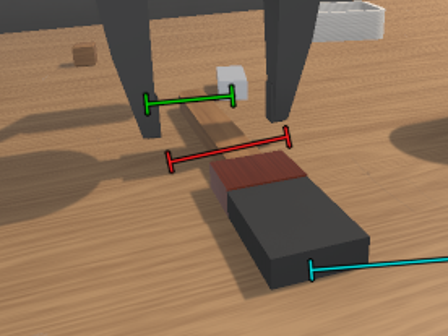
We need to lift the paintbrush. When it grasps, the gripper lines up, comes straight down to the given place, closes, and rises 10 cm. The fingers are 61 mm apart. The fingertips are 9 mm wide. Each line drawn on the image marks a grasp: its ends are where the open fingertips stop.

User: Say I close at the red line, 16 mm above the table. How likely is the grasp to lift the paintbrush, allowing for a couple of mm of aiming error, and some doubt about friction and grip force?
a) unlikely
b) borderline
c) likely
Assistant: a
